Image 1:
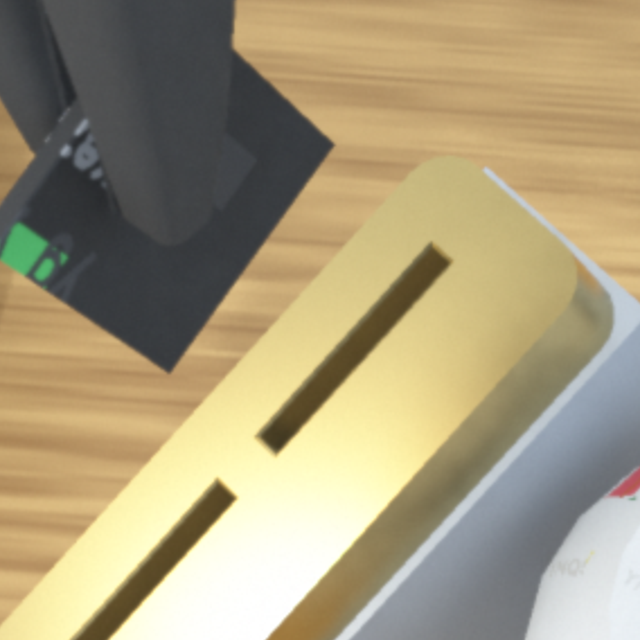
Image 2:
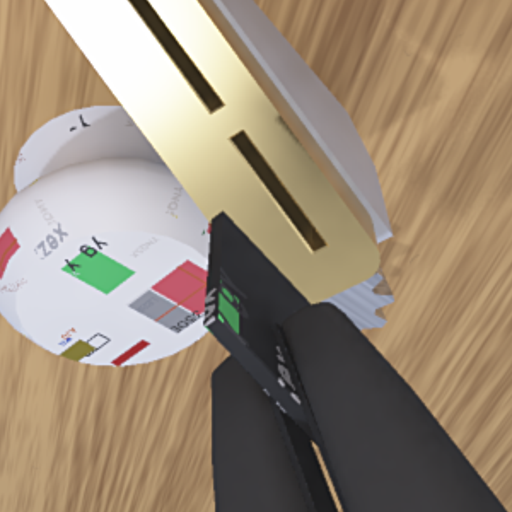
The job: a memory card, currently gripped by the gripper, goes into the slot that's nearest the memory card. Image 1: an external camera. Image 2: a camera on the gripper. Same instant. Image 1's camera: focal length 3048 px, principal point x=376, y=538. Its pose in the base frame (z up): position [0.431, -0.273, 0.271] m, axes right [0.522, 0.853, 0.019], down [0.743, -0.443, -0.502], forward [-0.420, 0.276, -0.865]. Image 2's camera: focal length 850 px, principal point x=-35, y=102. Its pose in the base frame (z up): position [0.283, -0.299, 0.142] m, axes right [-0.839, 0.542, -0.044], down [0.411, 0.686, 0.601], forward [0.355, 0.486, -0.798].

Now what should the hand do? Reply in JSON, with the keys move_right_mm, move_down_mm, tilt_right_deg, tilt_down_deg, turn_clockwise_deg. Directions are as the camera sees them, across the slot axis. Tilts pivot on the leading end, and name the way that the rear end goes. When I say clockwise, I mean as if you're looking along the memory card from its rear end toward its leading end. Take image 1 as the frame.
{"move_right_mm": -0.8, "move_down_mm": 0.4, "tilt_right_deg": 3, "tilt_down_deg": 3, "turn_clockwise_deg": 7}
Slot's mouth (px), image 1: x=353, y=349
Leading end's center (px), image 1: x=244, y=254
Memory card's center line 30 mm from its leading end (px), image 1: x=86, y=127
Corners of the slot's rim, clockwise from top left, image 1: x=431, y=245, x=449, y=261, x=275, y=453, x=257, y=436
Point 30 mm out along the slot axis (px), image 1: x=239, y=261
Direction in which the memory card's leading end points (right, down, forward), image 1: [0.36, 0.24, 0.90]
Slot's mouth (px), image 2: x=278, y=192
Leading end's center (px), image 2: x=276, y=277
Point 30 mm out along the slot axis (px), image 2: x=274, y=269
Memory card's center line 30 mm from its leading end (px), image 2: x=288, y=394
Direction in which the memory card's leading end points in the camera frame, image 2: [0.30, -0.23, 0.93]
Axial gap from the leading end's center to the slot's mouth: 30.6 mm
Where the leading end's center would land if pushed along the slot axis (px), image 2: x=279, y=197
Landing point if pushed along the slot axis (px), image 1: x=360, y=344
